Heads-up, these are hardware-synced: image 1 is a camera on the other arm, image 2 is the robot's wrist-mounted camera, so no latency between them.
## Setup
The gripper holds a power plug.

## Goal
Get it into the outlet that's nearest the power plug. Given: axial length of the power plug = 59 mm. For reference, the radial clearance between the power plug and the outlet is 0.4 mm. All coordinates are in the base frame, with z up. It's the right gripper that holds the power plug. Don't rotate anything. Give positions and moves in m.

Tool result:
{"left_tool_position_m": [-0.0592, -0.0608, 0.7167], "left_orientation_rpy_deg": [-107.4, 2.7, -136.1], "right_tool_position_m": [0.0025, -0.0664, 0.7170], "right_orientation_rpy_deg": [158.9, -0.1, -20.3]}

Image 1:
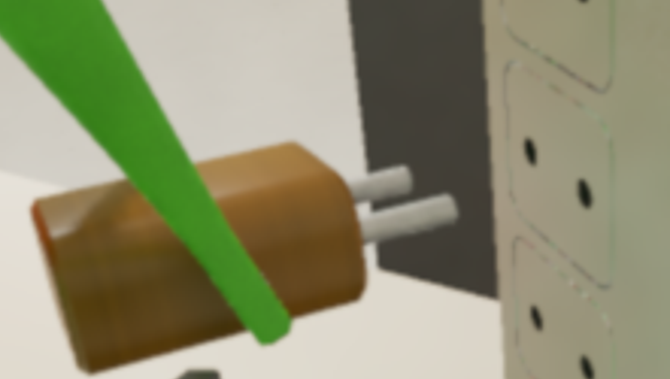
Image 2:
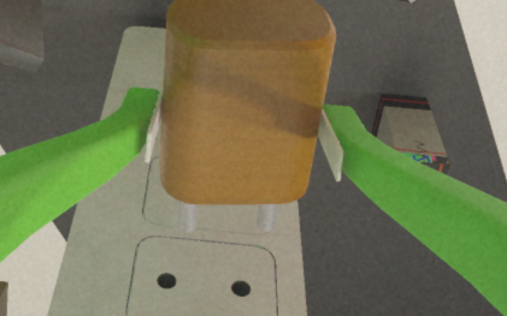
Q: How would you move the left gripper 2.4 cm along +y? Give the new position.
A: [-0.0592, -0.0368, 0.7167]
